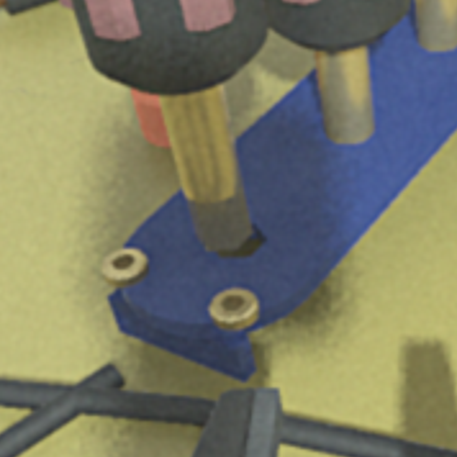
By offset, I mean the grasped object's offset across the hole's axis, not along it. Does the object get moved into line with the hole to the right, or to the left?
right
